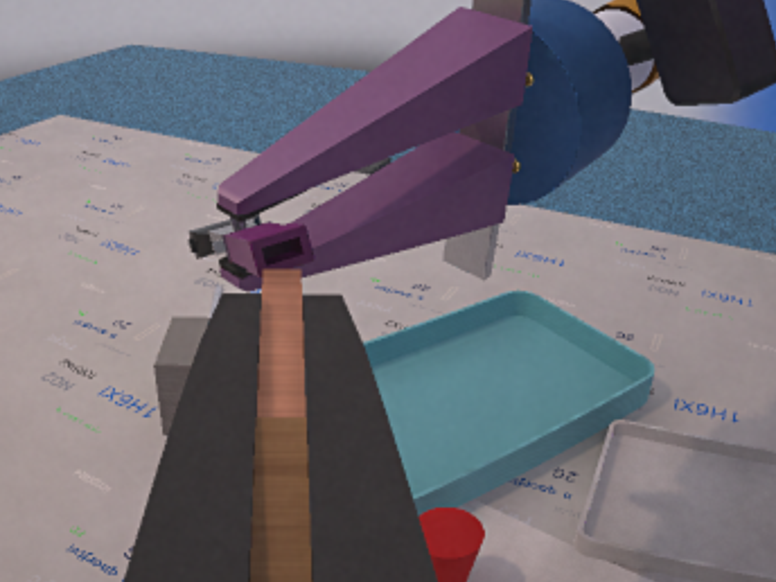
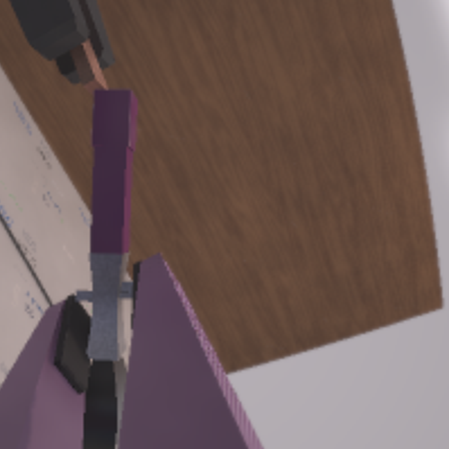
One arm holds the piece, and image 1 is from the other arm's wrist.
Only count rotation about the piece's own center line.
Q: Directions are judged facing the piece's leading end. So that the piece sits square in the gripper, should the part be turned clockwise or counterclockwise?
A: Clockwise
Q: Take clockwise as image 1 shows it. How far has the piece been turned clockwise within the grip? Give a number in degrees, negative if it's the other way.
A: -9
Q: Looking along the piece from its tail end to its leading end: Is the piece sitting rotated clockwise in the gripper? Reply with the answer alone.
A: Yes
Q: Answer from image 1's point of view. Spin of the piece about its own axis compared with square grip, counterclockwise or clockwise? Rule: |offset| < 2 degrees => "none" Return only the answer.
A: Counterclockwise
